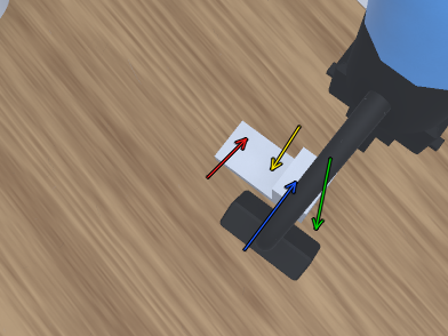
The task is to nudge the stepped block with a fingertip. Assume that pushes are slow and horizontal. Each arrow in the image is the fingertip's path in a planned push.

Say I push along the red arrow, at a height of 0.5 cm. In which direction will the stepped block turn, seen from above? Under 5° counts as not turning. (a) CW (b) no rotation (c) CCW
a
